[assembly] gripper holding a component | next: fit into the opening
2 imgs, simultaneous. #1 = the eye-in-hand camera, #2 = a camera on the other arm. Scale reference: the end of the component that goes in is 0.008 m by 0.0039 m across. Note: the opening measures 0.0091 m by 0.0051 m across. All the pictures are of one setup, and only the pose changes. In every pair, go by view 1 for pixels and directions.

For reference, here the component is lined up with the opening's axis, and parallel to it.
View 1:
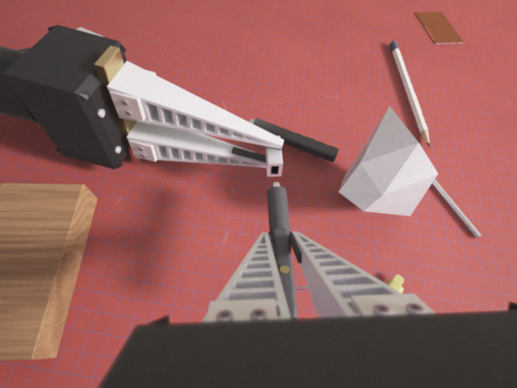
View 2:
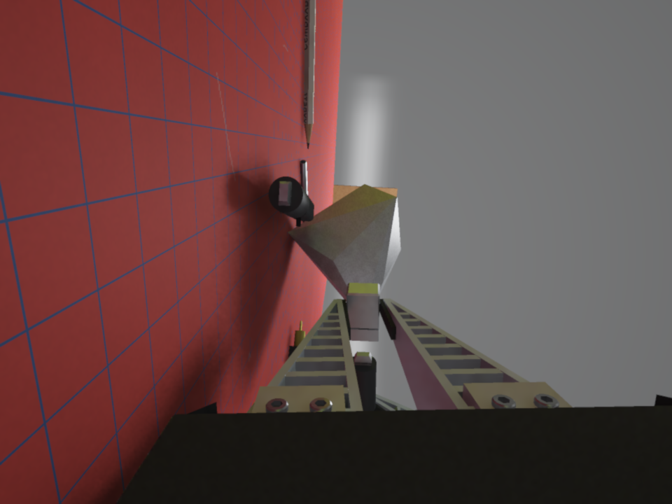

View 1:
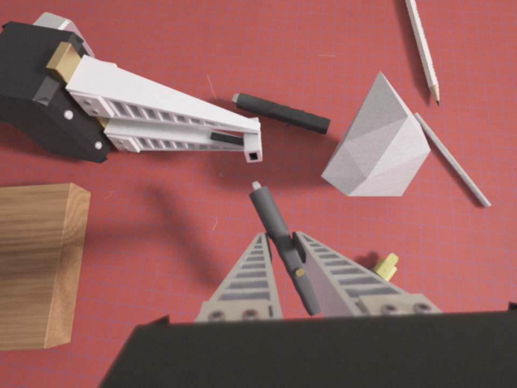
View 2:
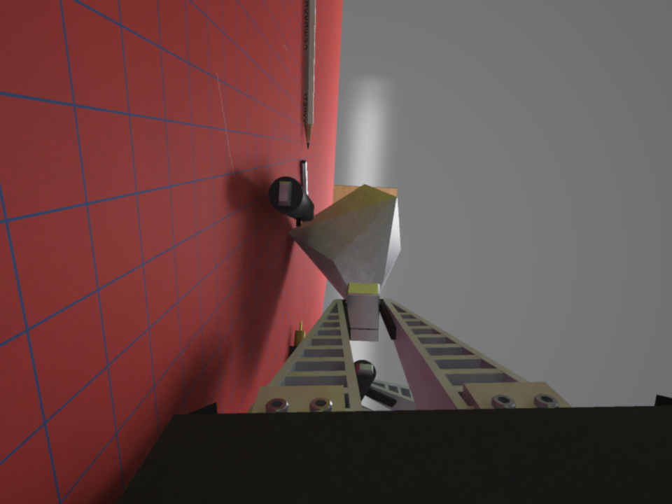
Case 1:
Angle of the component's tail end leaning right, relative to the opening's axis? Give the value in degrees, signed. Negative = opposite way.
22

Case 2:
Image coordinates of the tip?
(254, 183)

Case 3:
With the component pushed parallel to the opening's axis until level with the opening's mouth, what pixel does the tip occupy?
(252, 155)

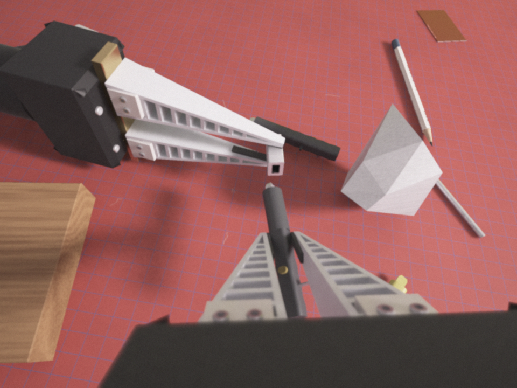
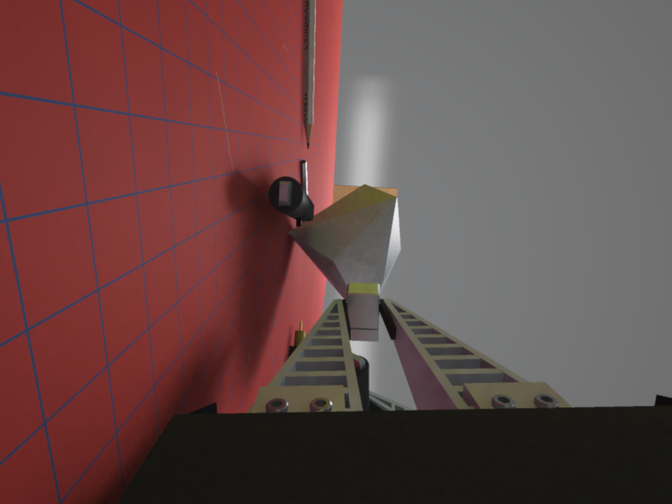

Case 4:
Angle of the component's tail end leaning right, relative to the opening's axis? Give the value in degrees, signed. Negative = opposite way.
6

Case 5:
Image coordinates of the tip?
(270, 185)

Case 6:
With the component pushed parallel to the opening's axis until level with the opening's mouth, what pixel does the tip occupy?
(269, 172)
